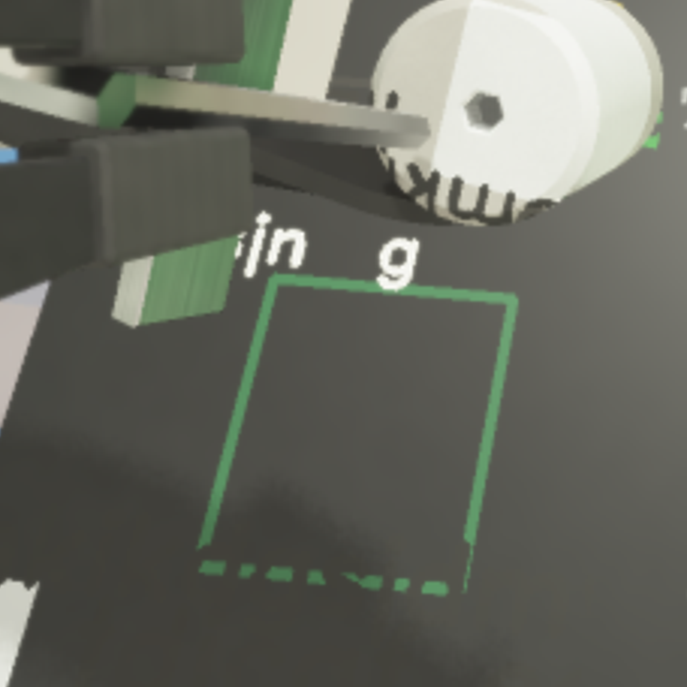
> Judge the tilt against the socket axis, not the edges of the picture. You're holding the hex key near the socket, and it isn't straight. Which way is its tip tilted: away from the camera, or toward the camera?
away
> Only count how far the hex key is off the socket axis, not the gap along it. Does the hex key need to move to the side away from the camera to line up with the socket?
No
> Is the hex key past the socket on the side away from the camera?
Yes
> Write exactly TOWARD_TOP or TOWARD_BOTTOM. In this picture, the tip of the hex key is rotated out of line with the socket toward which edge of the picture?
TOWARD_BOTTOM
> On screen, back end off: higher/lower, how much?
Higher, 9°
